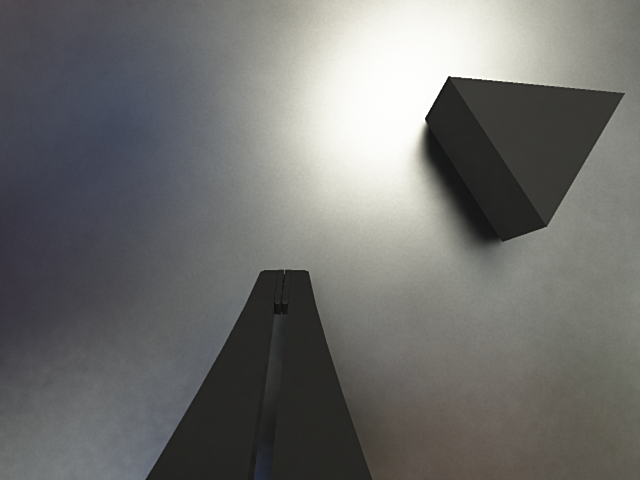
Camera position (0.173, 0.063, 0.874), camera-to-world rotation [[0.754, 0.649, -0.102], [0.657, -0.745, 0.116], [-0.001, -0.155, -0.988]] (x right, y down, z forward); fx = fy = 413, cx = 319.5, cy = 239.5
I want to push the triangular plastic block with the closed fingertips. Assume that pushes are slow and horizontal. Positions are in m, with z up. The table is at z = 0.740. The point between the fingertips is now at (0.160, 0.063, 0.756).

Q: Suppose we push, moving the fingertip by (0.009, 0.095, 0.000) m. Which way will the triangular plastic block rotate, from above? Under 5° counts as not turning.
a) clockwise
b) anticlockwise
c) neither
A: a

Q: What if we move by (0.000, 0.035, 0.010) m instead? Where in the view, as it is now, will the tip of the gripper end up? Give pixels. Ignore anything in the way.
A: (368, 175)

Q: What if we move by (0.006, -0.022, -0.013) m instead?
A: (256, 343)
